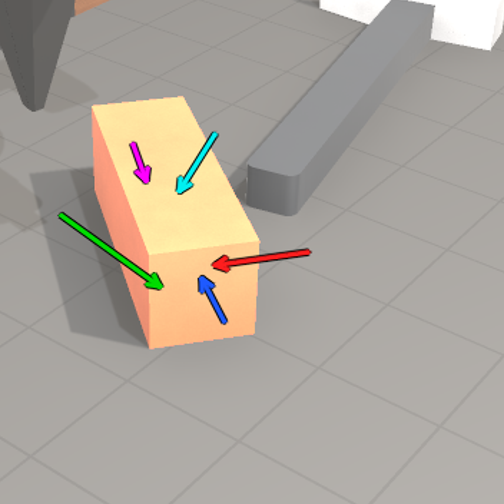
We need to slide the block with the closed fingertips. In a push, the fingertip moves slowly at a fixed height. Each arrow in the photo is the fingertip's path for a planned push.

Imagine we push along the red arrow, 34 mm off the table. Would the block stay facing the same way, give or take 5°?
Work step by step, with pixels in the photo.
The push goes from [308, 252] to [215, 265].
In the photo, it goes mostly left.
The center of mass is at [167, 212]. Projected to the push's height, it's at [167, 190].
The push's line passes below the center of mass.
Pushing left, below the center of mass, turns it clockwise.
Answer: No
